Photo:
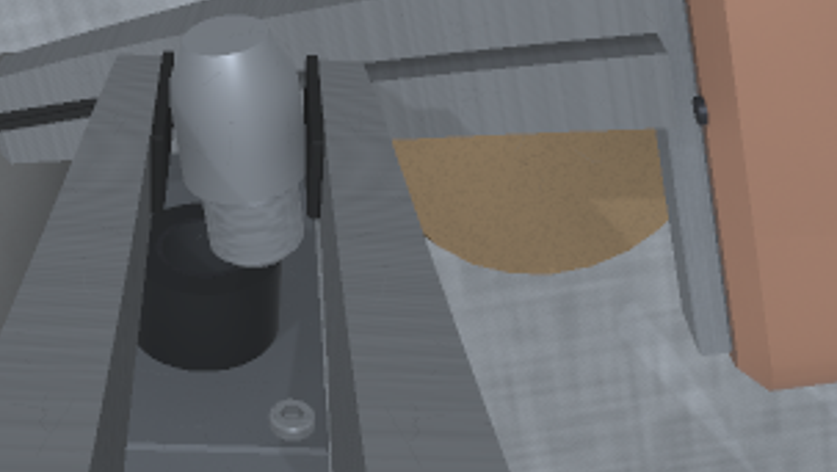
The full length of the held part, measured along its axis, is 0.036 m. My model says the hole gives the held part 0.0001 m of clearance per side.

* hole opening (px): (205, 246)
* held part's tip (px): (258, 247)
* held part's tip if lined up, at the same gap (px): (207, 181)
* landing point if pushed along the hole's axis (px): (256, 314)

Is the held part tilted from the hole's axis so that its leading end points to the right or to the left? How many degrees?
right, 9.2°

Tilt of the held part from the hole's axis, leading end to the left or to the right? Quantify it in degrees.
right, 9.2°

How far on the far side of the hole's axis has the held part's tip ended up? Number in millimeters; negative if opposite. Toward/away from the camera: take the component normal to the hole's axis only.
-16.9

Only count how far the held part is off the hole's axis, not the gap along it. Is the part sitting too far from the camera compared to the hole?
No
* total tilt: 9.2°
